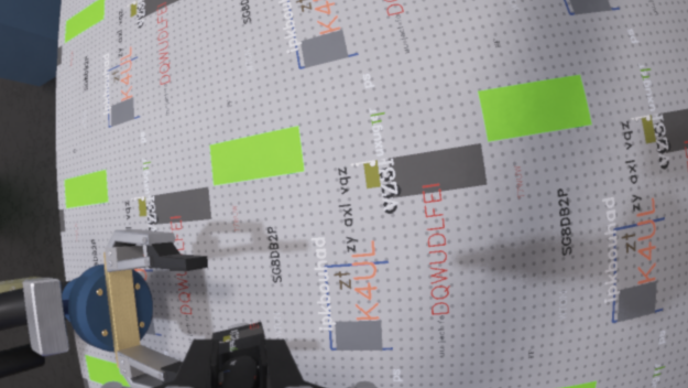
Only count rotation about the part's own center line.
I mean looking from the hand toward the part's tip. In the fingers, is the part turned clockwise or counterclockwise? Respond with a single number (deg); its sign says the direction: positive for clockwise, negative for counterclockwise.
-15

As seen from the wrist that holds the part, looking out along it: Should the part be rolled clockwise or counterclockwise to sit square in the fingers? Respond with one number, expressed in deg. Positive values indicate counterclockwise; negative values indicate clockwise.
-15

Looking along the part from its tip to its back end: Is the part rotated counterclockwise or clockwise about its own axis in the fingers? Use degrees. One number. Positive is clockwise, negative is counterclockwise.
15

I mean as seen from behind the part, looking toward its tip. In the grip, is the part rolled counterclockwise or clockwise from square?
Counterclockwise
